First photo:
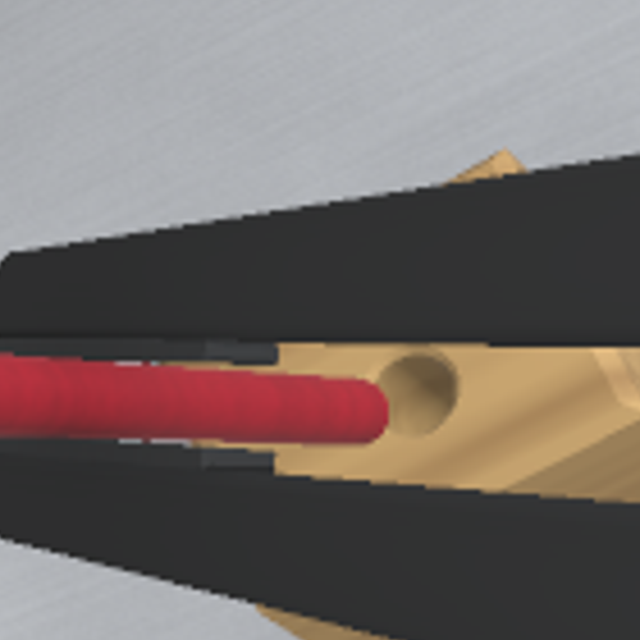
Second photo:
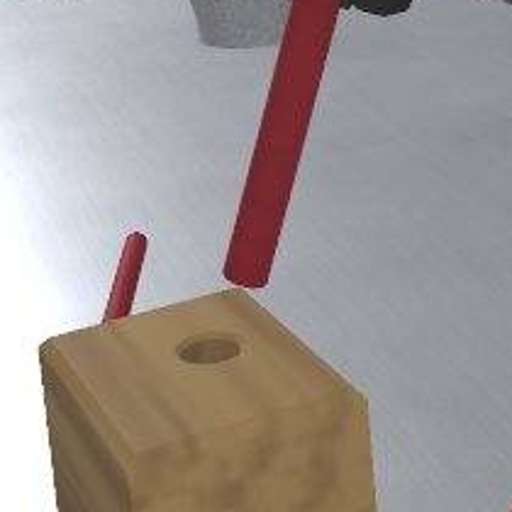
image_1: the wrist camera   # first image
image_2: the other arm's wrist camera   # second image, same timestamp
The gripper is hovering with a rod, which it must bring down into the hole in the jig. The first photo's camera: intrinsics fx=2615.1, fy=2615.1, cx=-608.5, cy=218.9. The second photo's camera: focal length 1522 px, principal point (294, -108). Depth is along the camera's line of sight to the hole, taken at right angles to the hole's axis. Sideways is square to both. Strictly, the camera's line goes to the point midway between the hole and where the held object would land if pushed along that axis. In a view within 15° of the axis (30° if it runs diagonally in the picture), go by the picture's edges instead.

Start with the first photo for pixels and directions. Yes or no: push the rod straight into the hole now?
No. Tilt the rod's rear end 16° up in the image and 11° away from the camera, pivoting on its tip. Shift the rod 3.2 mm up in the image and 2.5 mm away from the camera. Then slide it straight in.
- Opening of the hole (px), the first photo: (409, 392)
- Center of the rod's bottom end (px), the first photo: (356, 412)
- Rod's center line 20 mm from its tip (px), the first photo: (202, 404)
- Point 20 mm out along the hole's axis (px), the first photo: (275, 281)
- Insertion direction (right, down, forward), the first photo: [0.67, 0.39, 0.63]
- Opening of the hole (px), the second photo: (210, 347)
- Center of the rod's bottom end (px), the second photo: (245, 276)
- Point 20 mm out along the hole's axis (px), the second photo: (190, 151)
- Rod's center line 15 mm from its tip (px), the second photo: (282, 134)
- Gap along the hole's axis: 7.1 mm
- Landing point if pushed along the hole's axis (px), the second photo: (251, 345)
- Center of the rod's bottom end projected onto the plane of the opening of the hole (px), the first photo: (402, 448)
